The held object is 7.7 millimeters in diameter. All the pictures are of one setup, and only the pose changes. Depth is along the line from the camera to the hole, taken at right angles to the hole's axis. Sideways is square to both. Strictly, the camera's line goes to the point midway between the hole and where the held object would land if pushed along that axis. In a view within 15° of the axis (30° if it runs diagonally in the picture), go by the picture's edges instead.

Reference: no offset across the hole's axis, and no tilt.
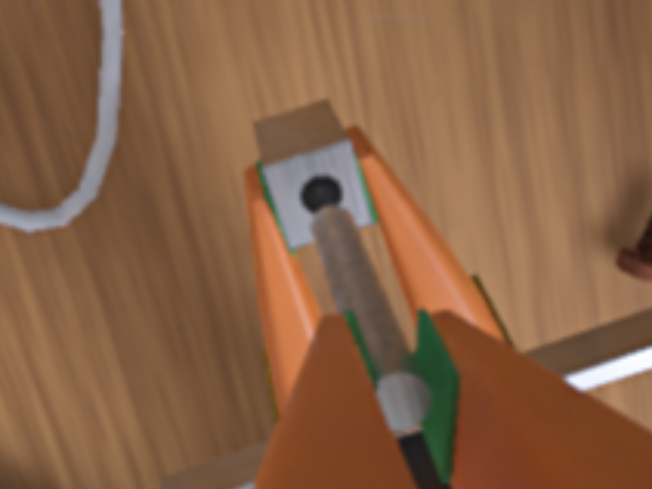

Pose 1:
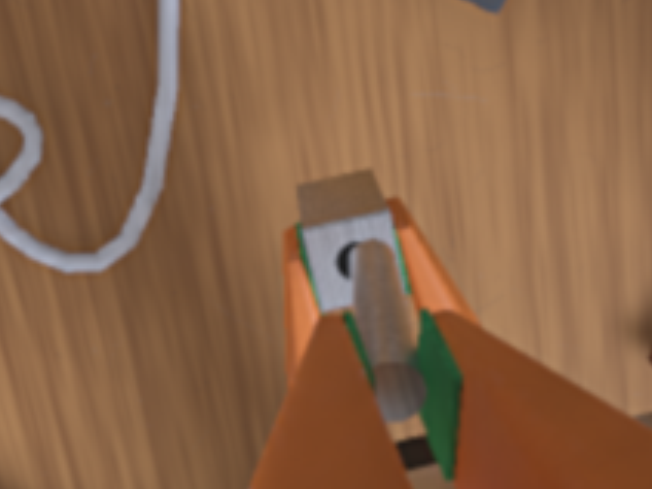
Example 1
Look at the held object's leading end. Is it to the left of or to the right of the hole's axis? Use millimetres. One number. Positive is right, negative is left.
2.6
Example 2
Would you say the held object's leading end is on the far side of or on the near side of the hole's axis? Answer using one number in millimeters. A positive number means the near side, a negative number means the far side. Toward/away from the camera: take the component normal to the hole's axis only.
5.1
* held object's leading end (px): (372, 260)
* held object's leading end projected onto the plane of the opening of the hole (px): (363, 232)
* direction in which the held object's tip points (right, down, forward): [0.12, -0.27, 0.95]
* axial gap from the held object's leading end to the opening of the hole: 15.7 mm

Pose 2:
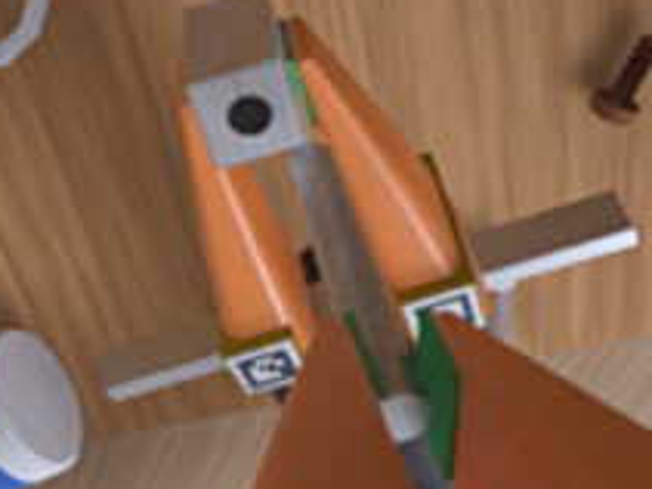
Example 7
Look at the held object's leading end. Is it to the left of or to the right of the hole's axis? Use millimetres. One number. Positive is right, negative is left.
9.1
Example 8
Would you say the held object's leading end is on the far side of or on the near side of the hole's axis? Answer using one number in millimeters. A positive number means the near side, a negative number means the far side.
-4.9
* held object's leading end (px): (313, 163)
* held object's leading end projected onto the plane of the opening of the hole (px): (306, 131)
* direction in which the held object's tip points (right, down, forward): [-0.09, -0.61, 0.79]
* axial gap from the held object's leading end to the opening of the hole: 10.3 mm

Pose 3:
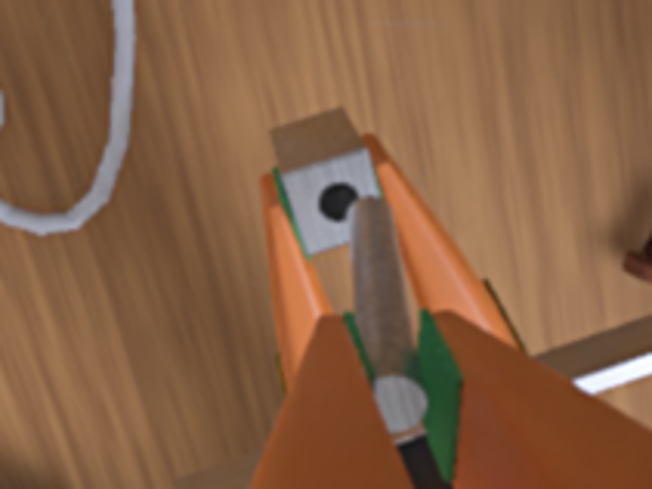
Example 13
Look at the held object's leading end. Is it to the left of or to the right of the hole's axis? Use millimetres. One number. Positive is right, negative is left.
4.0
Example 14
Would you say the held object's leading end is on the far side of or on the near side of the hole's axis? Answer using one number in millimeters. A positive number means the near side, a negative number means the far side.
2.7
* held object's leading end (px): (370, 216)
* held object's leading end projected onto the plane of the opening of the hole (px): (353, 180)
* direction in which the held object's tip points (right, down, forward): [0.10, -0.43, 0.90]
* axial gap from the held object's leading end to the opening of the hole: 19.3 mm

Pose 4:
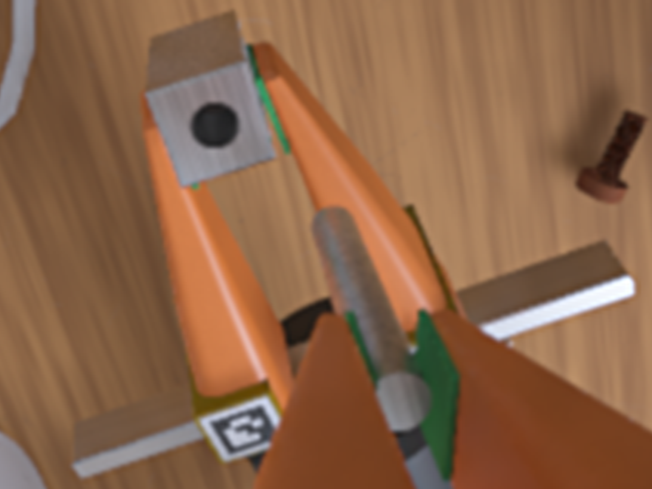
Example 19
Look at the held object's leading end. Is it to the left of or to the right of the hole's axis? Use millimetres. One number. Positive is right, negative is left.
15.3
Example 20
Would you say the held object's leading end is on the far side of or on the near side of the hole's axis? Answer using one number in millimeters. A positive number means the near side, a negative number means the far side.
-22.2
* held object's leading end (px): (333, 226)
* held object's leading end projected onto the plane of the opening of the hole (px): (332, 225)
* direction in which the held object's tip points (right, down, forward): [-0.01, -0.39, 0.92]
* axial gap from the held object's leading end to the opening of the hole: 0.5 mm
